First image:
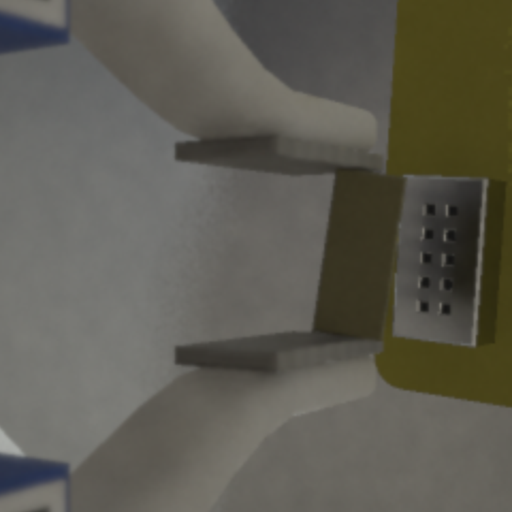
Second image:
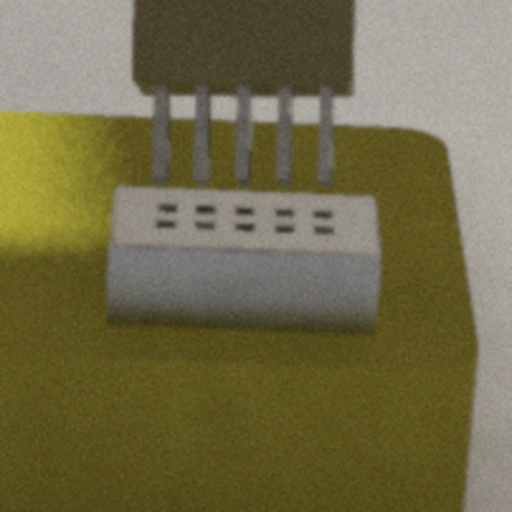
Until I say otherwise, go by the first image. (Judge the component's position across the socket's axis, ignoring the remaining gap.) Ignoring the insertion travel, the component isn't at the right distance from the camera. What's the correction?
Bring it closer to the camera.
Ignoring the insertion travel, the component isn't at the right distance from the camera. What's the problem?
It's too far from the camera.
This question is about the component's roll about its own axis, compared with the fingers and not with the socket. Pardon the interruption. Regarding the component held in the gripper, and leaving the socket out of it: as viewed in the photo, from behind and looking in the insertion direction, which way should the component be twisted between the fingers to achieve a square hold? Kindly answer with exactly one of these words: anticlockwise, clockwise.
anticlockwise
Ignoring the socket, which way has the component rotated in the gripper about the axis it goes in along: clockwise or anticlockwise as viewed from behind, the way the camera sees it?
clockwise
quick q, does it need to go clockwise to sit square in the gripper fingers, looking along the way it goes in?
no
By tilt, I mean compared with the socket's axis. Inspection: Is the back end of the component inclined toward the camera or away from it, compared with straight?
The back end is inclined 29° toward the camera.
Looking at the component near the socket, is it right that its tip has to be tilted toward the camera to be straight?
Yes
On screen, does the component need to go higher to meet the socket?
No
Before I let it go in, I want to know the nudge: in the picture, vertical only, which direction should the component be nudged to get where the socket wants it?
Down
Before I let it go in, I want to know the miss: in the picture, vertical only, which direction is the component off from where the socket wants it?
Up
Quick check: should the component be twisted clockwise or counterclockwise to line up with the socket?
counterclockwise
